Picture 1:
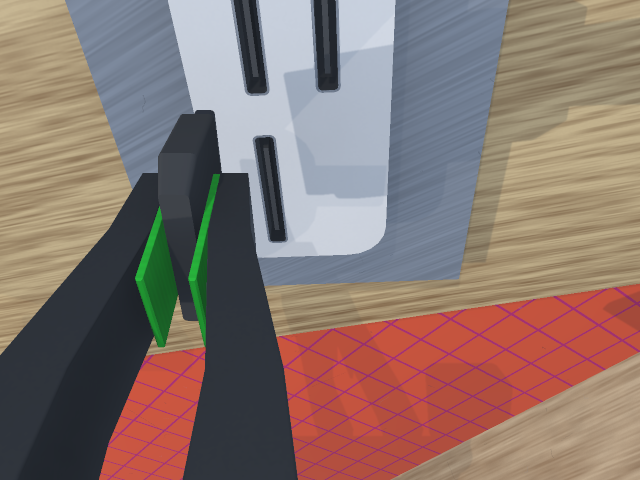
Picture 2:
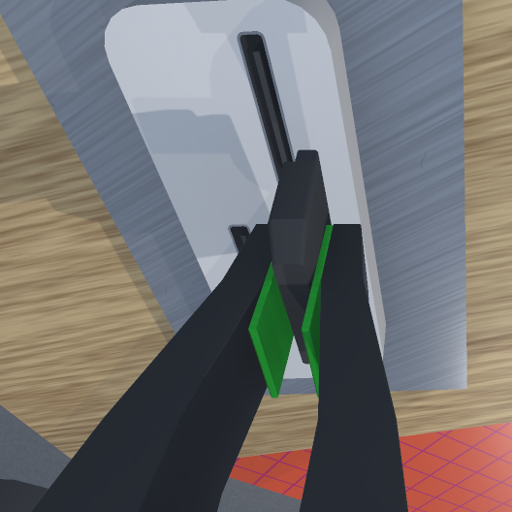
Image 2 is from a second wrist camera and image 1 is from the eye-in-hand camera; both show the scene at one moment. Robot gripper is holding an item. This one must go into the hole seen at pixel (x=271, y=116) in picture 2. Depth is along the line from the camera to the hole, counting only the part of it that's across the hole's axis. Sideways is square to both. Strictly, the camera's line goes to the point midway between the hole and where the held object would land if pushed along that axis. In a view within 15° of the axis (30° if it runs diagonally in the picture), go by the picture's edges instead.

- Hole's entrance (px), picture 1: [271, 193]
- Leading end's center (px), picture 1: [214, 181]
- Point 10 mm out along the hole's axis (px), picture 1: [269, 218]
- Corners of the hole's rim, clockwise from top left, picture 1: [254, 137], [273, 136], [286, 241], [270, 241]
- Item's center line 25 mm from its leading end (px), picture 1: [190, 249]
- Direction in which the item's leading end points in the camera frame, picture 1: [0.02, -0.60, 0.80]
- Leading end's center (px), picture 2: [320, 215]
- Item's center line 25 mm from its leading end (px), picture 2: [305, 302]
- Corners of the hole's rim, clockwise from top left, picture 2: [238, 35], [261, 33], [298, 184], [280, 184]
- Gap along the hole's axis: 15.5 mm
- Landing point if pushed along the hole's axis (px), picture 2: [330, 178]
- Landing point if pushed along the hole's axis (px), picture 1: [223, 143]
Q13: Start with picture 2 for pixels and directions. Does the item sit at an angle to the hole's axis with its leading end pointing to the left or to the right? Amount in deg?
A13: Left, 4°
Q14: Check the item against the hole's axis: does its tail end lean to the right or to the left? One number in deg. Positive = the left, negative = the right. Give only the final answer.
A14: -4
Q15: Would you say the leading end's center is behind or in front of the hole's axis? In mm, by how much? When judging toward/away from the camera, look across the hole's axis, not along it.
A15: Behind, 9.1 mm
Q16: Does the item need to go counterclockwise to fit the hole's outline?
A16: Yes
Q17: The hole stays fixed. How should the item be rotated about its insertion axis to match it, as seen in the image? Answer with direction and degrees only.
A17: counterclockwise 3 degrees
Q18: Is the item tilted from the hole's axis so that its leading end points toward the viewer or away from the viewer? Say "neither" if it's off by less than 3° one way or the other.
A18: Toward
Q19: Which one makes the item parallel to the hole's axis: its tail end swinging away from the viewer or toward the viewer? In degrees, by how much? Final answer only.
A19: Toward, 5°
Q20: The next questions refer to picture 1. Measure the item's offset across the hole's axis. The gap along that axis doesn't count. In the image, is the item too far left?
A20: Yes
